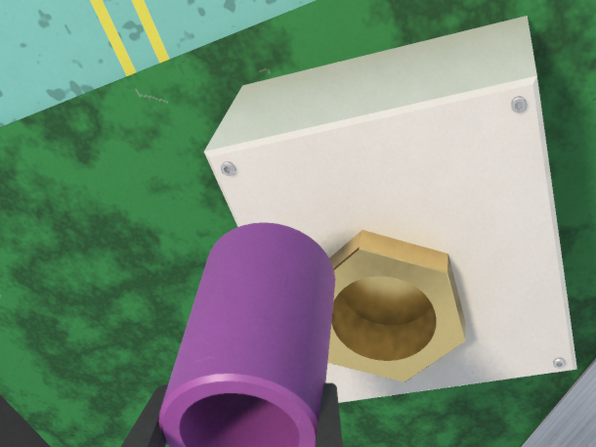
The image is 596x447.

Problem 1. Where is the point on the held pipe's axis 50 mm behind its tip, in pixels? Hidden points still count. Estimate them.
(241, 425)
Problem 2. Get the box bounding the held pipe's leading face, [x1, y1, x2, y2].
[206, 222, 335, 327]
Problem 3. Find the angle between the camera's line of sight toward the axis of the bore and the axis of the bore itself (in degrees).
38°
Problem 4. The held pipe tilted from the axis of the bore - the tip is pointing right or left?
Left
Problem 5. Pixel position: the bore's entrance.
(383, 320)
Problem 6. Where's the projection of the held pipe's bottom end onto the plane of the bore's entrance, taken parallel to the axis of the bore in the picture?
(292, 216)
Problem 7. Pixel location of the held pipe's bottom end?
(271, 278)
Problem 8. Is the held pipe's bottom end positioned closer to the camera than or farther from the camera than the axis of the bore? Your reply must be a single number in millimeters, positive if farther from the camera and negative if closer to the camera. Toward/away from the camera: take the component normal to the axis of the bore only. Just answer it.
-28
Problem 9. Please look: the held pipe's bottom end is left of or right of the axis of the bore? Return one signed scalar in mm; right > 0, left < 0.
-32
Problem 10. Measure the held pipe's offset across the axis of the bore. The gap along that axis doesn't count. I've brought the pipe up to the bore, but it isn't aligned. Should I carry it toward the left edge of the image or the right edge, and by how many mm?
The right edge, 32 mm
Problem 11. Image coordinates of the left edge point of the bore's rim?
(331, 308)
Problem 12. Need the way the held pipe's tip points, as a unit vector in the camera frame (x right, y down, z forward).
[-0.01, -0.69, 0.72]
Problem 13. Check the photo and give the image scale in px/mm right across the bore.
3.3
